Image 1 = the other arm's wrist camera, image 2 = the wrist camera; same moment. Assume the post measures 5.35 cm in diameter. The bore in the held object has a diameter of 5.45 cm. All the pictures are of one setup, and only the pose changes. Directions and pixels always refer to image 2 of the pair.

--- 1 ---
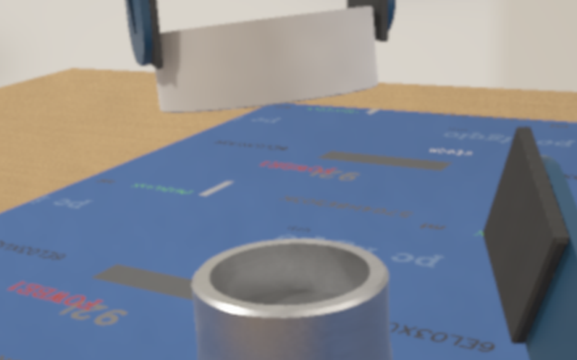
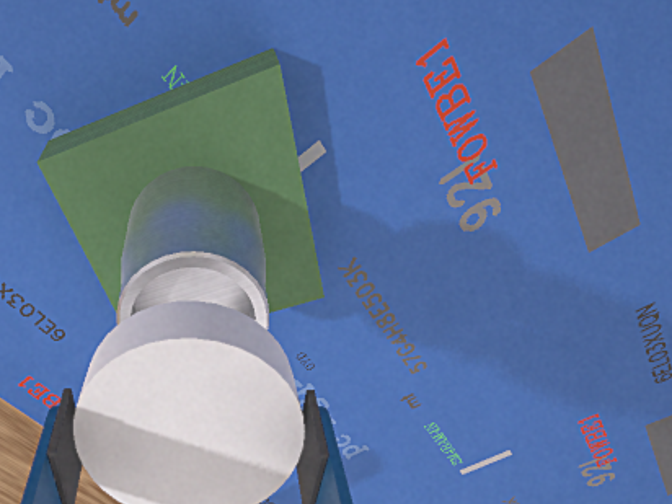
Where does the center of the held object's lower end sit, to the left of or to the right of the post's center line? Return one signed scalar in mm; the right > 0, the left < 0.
-0.5

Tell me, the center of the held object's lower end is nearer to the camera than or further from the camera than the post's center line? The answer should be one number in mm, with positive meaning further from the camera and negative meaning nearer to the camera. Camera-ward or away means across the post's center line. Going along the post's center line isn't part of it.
-8.3

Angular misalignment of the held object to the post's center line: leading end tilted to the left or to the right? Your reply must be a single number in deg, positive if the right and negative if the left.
1

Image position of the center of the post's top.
(192, 325)

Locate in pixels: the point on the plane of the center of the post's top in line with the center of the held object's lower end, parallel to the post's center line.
(191, 304)

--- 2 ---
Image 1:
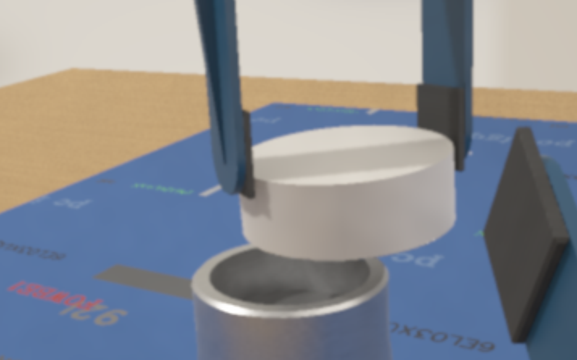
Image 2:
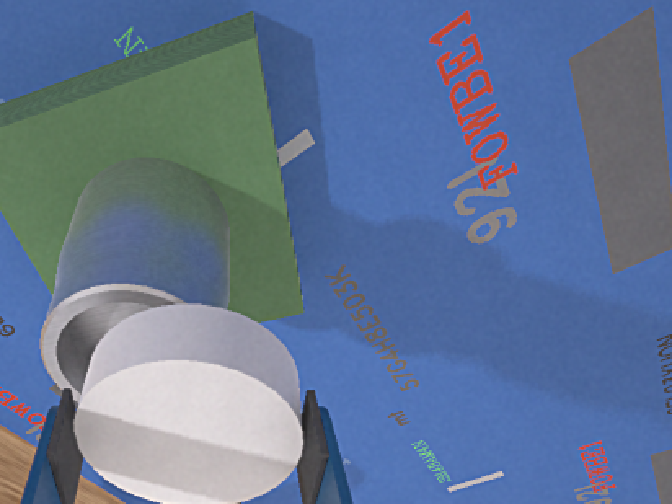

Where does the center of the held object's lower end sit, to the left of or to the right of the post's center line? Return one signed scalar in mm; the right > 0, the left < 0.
18.0

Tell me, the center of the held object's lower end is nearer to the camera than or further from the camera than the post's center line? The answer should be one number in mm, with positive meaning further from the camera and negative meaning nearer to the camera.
-3.6

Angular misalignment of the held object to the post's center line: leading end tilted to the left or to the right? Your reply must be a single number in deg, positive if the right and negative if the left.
2

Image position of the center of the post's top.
(132, 364)

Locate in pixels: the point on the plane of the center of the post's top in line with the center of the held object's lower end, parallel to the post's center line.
(194, 362)

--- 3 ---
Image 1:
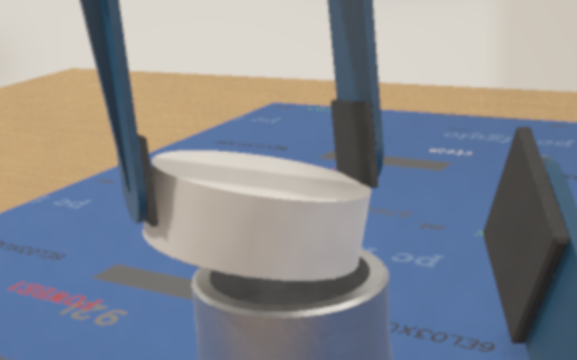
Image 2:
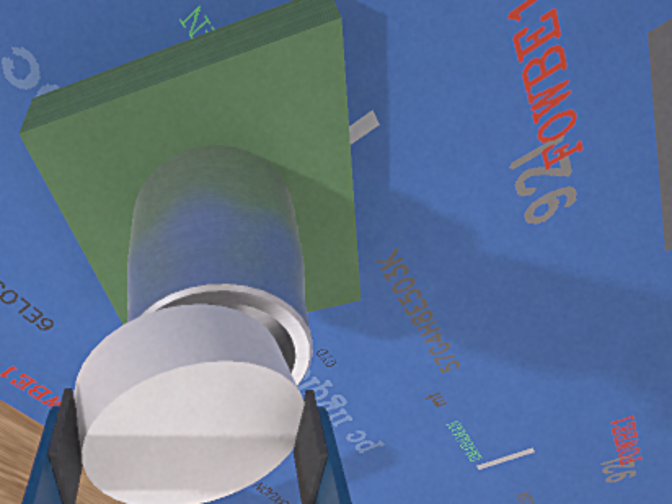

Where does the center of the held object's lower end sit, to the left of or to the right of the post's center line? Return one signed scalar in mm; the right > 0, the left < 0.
-10.6

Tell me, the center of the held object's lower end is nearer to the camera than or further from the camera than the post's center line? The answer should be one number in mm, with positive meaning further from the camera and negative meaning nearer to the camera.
0.1

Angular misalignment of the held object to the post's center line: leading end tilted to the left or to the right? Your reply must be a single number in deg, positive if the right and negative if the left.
-13

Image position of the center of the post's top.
(218, 363)

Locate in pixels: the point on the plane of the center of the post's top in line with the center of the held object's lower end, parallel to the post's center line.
(180, 364)

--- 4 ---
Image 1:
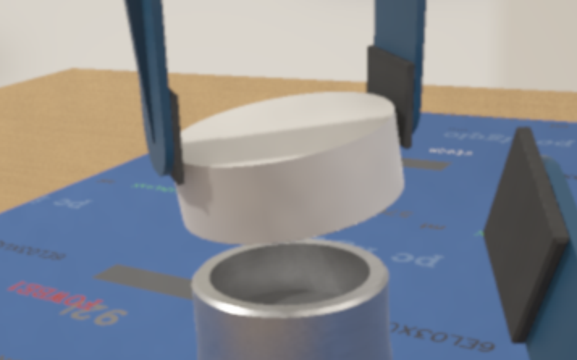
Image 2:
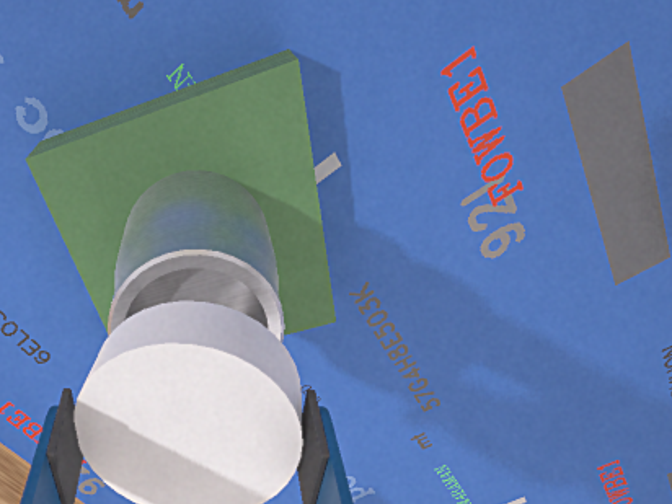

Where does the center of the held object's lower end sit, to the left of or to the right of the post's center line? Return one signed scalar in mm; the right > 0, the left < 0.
0.1

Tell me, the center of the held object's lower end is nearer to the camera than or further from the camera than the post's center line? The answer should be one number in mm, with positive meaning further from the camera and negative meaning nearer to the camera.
5.0

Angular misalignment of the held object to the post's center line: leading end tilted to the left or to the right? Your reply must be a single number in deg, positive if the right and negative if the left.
7

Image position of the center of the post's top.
(195, 337)

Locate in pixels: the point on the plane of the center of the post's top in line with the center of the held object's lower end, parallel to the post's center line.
(196, 351)
